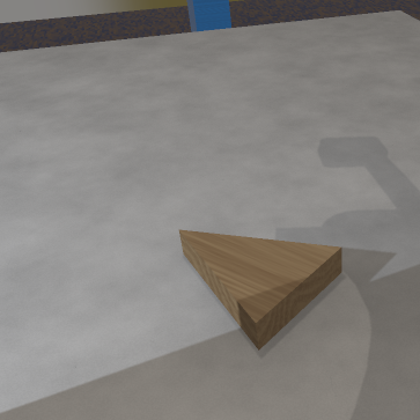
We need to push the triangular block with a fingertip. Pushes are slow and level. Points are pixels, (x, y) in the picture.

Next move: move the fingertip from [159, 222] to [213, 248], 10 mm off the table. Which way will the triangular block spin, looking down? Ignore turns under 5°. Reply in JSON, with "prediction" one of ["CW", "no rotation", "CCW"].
{"prediction": "CCW"}
